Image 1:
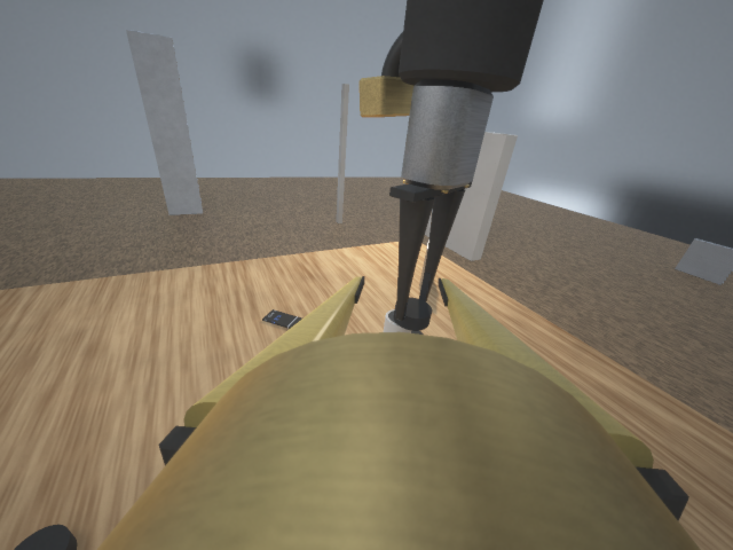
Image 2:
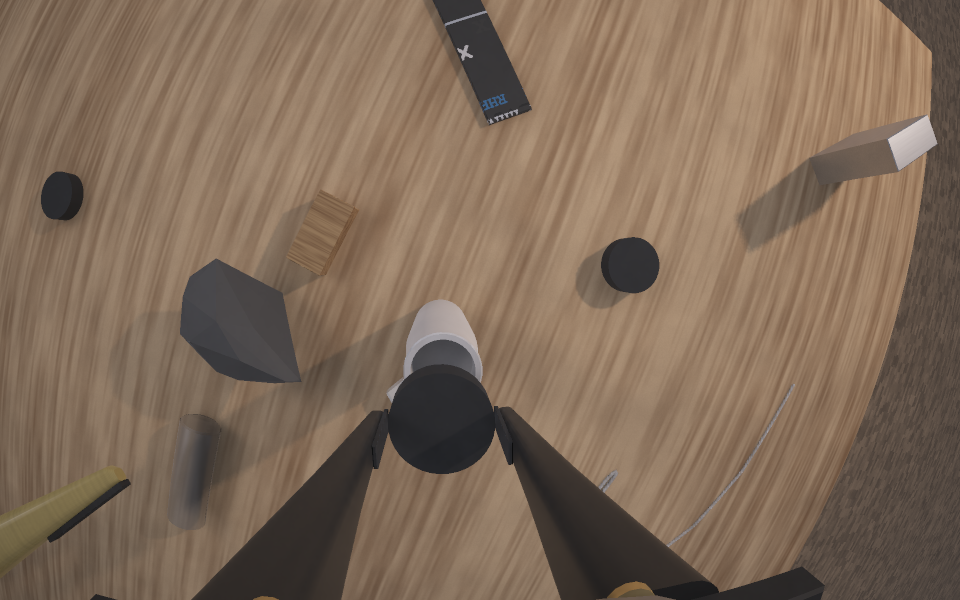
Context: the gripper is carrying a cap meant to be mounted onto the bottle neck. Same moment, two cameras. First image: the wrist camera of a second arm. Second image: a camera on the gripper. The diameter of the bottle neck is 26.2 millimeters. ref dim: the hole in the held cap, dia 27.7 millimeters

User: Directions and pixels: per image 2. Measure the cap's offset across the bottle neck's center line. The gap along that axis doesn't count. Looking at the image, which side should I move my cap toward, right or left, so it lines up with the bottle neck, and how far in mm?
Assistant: Right, 0.8 mm

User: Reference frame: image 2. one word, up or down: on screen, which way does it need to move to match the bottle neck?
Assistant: up

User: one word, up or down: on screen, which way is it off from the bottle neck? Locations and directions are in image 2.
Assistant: down

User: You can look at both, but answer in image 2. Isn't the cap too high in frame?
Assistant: No
